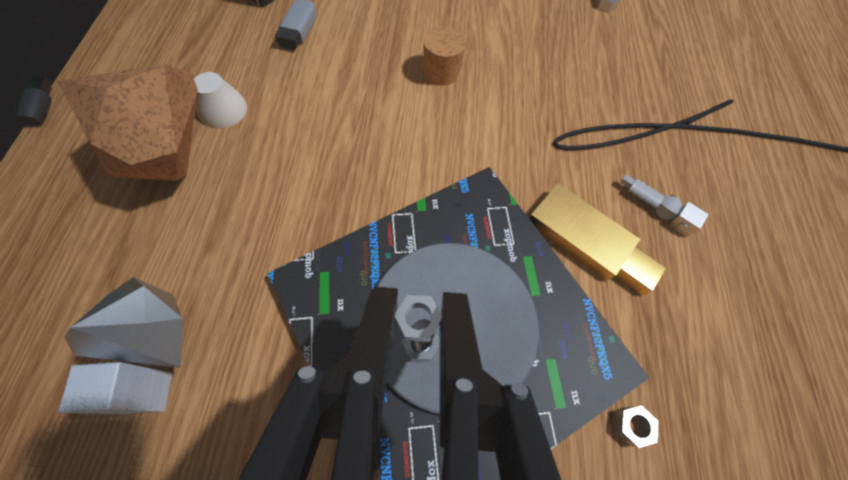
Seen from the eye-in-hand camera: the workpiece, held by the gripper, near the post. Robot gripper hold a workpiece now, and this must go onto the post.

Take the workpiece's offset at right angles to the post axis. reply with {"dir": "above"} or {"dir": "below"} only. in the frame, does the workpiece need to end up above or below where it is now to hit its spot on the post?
{"dir": "below"}
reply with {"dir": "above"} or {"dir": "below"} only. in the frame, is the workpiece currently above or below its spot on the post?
{"dir": "above"}
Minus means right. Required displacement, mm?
-3 mm
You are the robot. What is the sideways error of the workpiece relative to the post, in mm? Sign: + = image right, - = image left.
-3 mm
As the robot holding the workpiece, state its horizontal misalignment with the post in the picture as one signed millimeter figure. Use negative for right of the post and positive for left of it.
+3 mm
